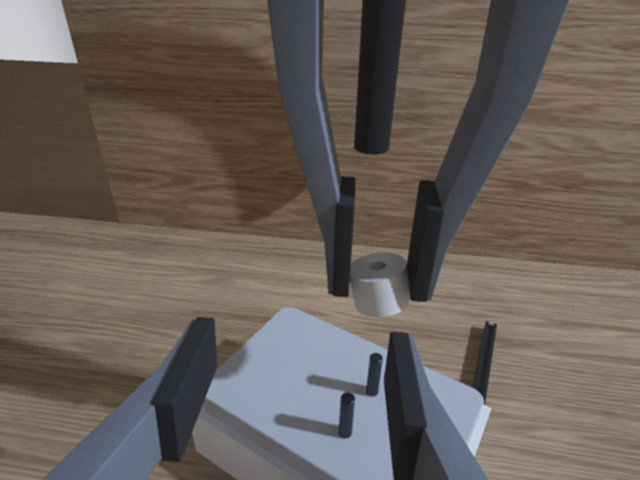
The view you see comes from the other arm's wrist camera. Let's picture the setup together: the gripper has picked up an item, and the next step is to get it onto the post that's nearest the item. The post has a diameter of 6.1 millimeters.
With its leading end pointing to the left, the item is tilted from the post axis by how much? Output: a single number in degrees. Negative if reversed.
-13.6
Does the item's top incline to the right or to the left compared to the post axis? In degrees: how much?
13.6° left
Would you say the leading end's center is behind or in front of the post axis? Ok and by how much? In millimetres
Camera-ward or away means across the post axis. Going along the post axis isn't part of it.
0 mm
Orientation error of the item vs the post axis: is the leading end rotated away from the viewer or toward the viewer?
Toward
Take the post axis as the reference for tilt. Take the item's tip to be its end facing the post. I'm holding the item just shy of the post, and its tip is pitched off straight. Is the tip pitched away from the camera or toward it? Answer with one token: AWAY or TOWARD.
TOWARD
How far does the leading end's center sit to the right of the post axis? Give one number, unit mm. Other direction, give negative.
0
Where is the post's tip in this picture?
x=376, y=356
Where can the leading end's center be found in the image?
x=382, y=301
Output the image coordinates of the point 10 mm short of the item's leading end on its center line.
x=379, y=279
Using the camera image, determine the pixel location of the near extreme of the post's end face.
x=375, y=361
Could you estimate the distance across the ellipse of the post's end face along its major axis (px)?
11
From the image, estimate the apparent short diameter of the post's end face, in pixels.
8
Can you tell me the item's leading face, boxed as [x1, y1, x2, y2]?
[354, 286, 411, 317]
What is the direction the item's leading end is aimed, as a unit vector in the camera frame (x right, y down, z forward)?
[0.20, 0.89, 0.42]
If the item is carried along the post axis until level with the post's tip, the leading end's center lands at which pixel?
x=375, y=356
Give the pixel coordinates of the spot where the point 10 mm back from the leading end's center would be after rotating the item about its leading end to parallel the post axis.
x=384, y=281
